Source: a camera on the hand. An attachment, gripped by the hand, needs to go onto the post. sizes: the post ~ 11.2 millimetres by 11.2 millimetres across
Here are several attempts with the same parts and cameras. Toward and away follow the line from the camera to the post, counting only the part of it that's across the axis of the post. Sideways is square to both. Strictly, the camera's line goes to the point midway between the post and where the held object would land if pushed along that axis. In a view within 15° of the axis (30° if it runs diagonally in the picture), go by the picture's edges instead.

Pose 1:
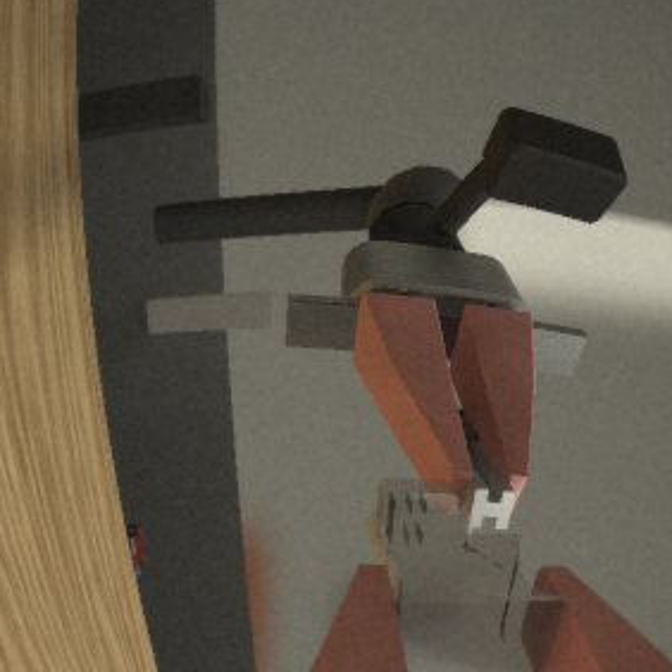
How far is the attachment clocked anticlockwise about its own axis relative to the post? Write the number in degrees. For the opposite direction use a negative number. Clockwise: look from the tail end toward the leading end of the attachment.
2.3
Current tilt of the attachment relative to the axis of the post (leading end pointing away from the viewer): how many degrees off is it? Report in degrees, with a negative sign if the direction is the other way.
1.4
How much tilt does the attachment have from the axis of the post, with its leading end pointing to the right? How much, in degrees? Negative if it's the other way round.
-3.0
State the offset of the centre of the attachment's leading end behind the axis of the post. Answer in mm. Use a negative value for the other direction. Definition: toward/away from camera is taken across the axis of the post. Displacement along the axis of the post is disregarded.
-11.4
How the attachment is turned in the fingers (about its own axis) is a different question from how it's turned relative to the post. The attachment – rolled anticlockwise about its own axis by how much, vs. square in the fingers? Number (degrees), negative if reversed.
0.0
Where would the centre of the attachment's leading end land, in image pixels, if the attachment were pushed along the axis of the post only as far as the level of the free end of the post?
(409, 507)

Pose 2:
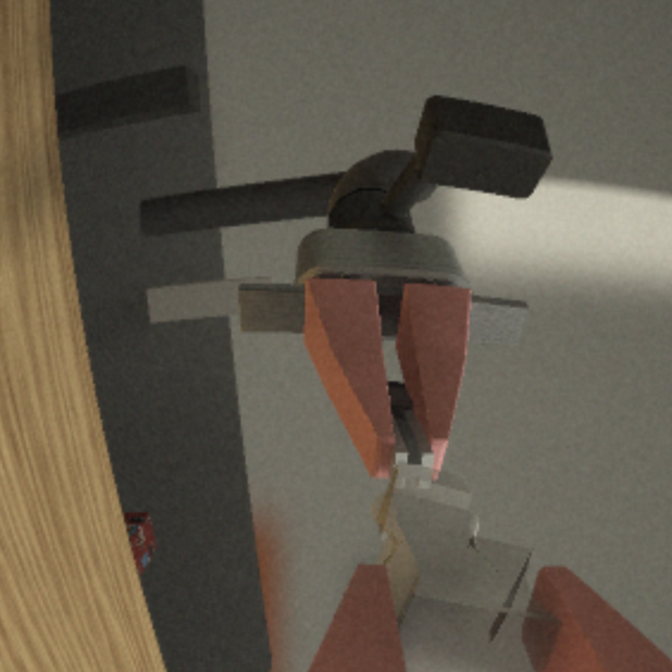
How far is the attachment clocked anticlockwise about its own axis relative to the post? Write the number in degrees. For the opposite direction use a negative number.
-12.8
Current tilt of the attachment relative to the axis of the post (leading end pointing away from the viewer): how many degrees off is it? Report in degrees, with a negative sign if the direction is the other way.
0.0
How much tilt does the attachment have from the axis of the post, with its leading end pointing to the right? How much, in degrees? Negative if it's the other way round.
0.0
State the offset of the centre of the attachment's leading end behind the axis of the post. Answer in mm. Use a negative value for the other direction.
-2.8
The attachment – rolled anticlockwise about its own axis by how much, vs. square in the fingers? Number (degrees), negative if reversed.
-12.8
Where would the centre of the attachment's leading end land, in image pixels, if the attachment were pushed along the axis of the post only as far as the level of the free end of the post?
(407, 464)

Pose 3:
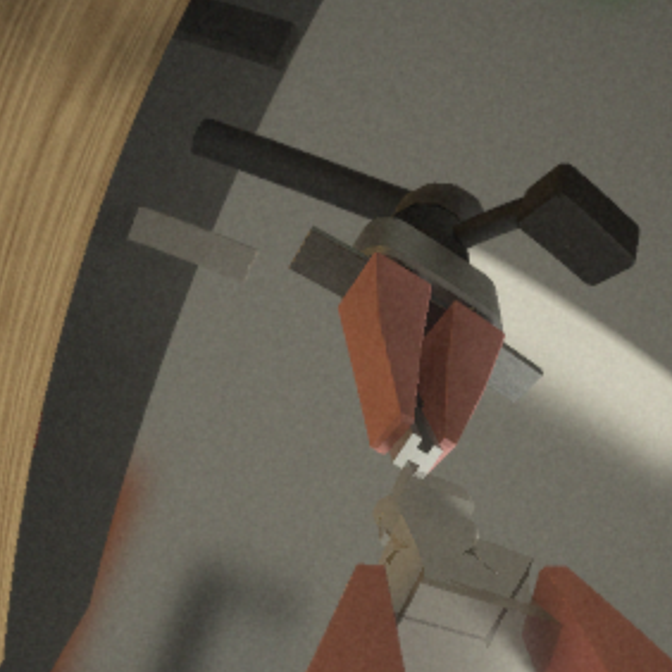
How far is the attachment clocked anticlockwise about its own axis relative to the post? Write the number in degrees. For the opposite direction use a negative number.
10.1
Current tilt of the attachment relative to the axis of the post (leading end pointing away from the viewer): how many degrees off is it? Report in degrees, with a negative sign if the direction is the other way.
3.0
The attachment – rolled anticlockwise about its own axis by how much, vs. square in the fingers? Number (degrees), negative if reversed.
-17.4
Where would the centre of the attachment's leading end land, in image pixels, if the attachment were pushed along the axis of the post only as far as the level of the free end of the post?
(405, 460)

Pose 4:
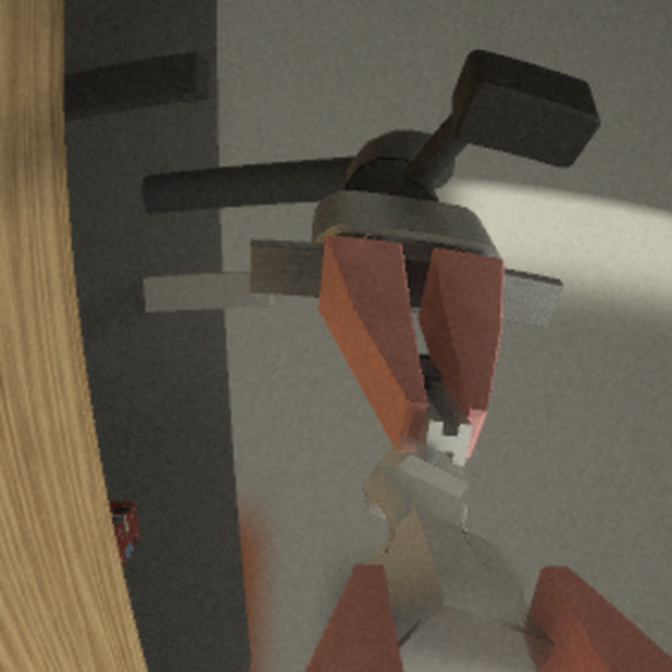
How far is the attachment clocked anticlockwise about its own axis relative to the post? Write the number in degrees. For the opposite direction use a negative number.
-24.5
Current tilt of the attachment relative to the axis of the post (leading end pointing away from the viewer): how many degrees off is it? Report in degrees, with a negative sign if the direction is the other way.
-9.5
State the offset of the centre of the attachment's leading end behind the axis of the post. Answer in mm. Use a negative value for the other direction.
1.5
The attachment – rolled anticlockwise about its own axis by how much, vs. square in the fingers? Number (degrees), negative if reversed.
-27.8
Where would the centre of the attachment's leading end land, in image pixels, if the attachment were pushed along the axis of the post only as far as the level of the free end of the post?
(407, 467)

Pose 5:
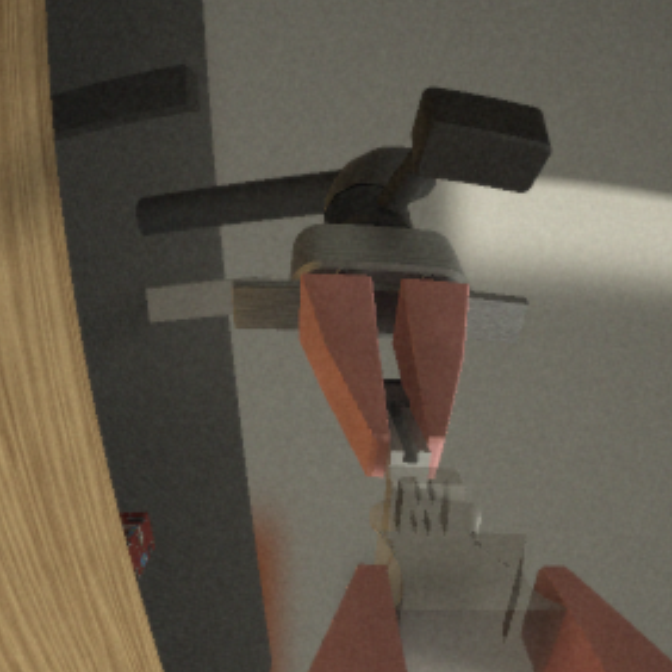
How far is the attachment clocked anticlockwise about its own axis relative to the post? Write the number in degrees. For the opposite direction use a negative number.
0.0
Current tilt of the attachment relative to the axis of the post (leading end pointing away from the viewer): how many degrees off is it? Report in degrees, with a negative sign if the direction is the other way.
0.0
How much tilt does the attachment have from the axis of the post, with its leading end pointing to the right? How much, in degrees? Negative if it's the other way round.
0.0
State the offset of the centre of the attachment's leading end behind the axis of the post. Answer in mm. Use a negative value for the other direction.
0.0
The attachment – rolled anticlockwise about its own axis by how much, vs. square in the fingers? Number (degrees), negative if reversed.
0.0
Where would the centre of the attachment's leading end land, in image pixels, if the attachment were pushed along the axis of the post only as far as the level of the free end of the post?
(409, 469)

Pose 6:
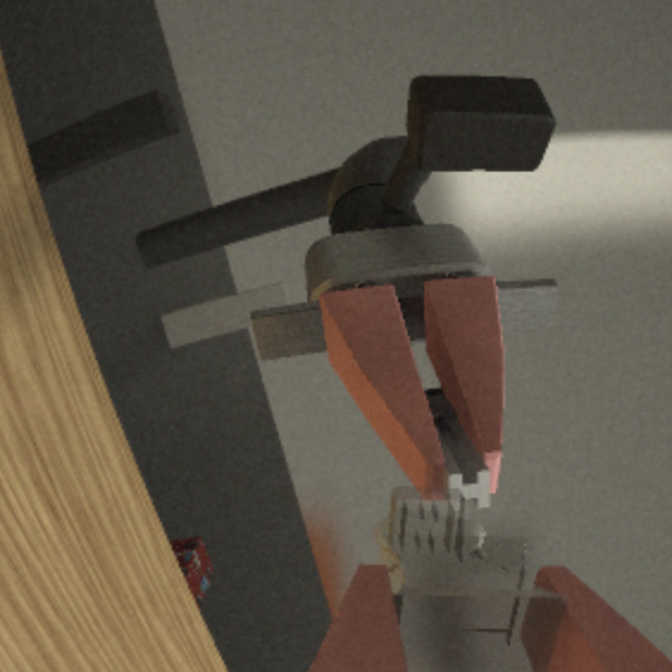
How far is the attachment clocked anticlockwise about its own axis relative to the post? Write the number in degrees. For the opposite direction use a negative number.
-10.3
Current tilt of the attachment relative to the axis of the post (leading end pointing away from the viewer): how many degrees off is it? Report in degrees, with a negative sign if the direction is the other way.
7.5
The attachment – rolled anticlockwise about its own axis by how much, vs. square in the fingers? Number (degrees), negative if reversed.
-0.1
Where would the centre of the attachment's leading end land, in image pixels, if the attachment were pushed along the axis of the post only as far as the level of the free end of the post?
(420, 509)

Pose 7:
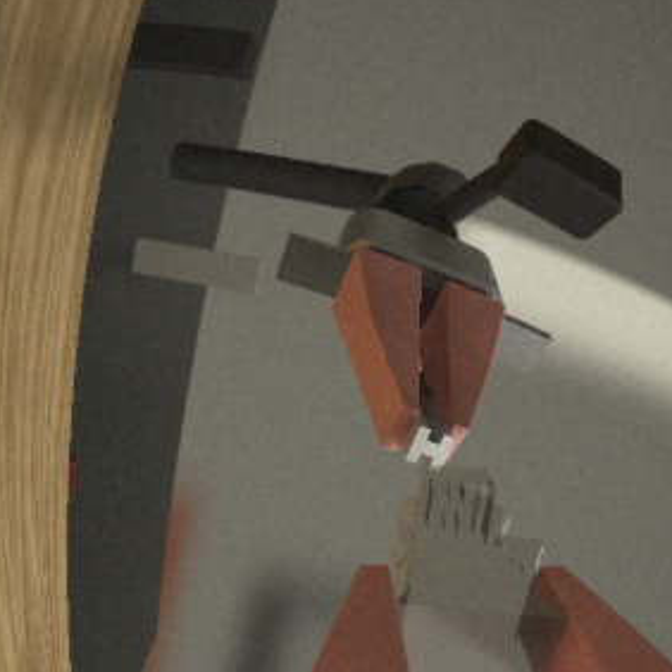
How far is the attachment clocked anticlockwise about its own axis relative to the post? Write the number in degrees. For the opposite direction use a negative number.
17.1
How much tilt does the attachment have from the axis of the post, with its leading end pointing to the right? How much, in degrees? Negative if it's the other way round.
7.6
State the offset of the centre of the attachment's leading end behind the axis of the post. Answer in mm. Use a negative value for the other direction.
3.3
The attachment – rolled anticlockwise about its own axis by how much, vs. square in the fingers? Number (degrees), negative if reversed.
0.1
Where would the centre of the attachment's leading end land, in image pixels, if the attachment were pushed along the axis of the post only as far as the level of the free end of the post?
(433, 458)

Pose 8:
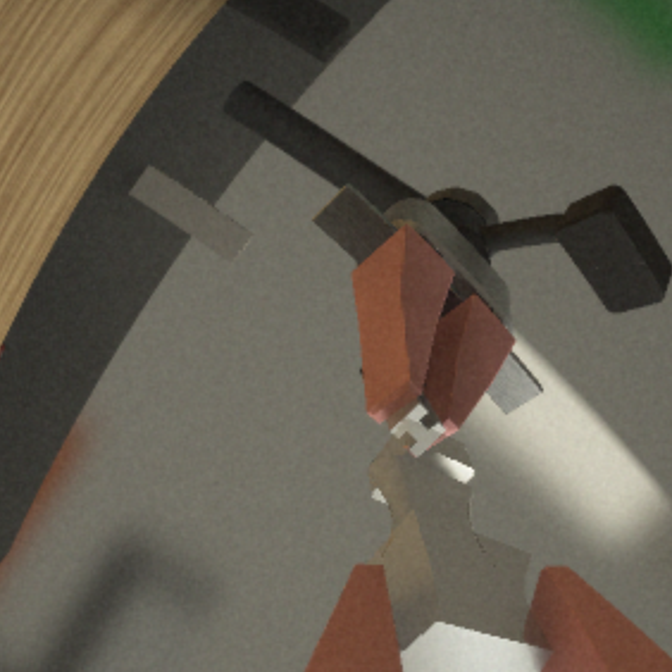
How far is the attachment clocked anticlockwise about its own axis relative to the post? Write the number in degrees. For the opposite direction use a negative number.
16.1
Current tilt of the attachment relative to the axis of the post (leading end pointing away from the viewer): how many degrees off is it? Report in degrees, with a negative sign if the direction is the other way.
-15.1
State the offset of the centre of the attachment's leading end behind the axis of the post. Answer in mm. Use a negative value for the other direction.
-2.5
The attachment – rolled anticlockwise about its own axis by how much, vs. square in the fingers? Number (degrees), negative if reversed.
-25.5
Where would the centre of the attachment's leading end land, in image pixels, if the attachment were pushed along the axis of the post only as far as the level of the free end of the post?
(404, 427)
